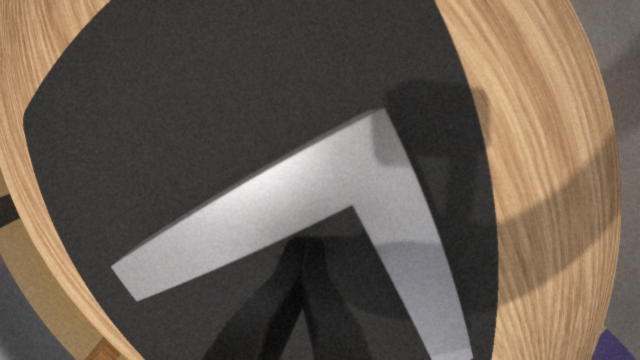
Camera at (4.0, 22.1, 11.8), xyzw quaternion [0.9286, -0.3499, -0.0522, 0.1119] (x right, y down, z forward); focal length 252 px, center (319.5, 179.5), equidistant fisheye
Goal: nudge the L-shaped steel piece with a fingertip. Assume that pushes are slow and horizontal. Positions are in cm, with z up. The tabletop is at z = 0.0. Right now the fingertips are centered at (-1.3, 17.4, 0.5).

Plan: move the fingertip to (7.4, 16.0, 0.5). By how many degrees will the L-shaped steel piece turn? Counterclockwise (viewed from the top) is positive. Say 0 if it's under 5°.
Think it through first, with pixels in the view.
The push goes from (306, 257) to (454, 170).
In the view, it goes mostly right.
The center of mass is at (328, 260). Projected to the push's height, it's at (328, 247).
The push's line passes through the center of mass.
Pushing right, through the center of mass, slides it with almost no turn.
Answer: 0
